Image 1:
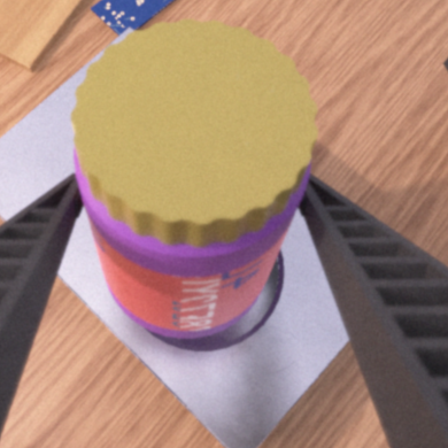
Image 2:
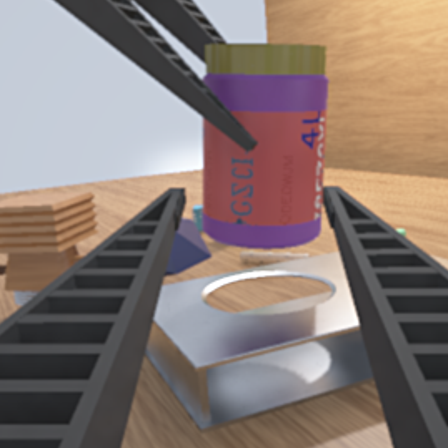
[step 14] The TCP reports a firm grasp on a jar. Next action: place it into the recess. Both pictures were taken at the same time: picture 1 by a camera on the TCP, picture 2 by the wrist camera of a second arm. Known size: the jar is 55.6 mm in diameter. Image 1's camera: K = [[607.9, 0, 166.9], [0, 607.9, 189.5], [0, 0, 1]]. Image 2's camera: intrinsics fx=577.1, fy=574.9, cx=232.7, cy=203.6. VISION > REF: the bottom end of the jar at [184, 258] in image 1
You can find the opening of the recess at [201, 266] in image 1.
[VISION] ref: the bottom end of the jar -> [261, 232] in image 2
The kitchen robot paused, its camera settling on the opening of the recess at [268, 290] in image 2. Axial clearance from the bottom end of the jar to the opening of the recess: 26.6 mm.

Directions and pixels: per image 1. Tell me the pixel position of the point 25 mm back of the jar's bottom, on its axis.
[186, 227]

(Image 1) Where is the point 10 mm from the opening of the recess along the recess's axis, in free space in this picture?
[201, 259]

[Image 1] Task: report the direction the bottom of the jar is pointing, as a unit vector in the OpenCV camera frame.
[0.00, 0.47, 0.89]

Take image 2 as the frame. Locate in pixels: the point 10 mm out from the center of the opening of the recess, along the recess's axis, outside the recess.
[266, 270]

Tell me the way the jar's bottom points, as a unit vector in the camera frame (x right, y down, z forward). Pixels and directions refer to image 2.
[-0.01, 0.97, 0.23]

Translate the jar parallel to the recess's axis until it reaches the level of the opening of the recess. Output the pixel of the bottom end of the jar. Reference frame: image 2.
[265, 286]

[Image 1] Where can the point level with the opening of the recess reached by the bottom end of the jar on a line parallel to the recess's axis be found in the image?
[185, 276]

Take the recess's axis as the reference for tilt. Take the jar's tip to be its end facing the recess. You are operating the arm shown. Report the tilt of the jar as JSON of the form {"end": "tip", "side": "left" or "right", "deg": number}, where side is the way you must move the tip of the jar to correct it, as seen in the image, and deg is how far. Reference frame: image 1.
{"end": "tip", "side": "right", "deg": 2}

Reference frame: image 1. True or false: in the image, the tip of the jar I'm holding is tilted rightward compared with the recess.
False

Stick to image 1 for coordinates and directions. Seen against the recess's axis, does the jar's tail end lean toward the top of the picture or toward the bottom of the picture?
up

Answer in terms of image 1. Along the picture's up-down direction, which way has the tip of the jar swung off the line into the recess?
Downward

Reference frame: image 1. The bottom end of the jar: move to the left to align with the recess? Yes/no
no

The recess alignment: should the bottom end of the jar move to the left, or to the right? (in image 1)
right

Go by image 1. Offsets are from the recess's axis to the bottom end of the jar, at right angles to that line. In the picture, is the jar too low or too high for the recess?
It's too low in the picture.

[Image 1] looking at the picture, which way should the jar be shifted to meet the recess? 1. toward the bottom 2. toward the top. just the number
2

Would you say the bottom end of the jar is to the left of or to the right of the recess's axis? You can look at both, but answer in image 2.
left

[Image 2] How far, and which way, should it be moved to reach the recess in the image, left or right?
1 mm right

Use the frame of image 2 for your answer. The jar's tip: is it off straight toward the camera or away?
Away, by 4°.

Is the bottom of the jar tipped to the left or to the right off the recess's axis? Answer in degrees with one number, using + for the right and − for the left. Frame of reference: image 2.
-5
